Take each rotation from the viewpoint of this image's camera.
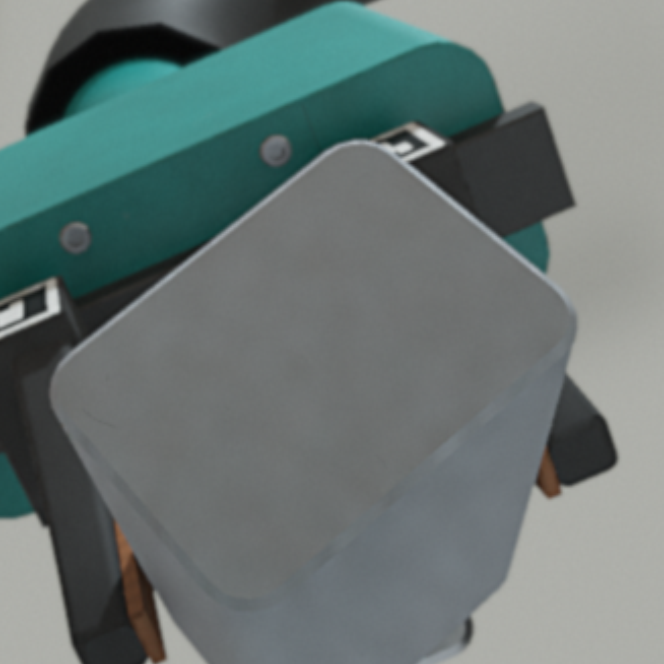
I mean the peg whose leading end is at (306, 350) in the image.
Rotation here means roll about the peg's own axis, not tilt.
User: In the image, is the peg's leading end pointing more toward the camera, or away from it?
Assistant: Toward
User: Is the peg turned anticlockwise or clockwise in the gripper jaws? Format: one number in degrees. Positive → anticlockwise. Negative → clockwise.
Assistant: 19.2
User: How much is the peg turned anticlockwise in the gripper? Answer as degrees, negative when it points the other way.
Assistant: 19.2
